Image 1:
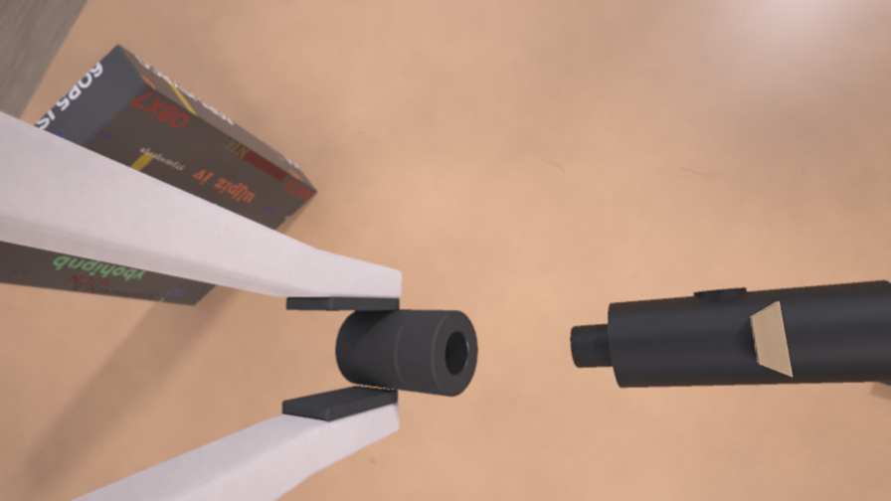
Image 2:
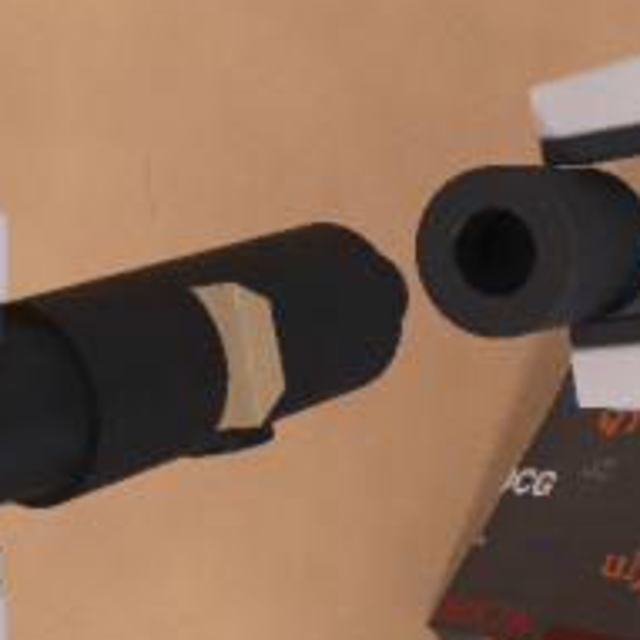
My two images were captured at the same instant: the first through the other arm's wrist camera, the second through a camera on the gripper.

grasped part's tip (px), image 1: (575, 346)
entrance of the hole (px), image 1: (457, 353)
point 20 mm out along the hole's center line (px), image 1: (565, 360)
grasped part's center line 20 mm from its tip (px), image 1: (717, 339)
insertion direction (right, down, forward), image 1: [-0.83, 0.05, 0.56]
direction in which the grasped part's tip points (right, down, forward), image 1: [-0.89, 0.14, 0.44]
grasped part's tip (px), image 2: (373, 292)
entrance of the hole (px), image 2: (492, 252)
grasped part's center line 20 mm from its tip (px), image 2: (218, 342)
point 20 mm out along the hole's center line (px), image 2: (395, 262)
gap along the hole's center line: 21.0 mm
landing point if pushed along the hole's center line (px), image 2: (477, 278)
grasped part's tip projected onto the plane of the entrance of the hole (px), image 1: (462, 340)

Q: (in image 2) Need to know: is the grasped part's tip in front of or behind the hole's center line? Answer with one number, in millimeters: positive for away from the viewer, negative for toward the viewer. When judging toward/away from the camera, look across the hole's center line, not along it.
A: +1.7

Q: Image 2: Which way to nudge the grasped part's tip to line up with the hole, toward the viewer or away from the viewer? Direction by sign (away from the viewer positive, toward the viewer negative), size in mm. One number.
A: -1.7

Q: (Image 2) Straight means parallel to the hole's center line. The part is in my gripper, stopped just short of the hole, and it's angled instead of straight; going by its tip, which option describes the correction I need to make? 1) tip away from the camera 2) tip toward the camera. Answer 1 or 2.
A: 1

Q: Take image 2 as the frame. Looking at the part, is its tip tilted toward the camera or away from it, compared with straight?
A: toward

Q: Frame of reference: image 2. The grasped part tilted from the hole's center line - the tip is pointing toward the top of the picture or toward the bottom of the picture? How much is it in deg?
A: 6° up

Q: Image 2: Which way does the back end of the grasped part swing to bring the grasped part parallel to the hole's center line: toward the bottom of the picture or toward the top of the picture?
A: up

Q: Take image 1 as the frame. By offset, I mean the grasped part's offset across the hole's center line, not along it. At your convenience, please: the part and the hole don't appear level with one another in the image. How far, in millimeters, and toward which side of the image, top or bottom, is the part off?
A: Toward the top, 2.3 mm
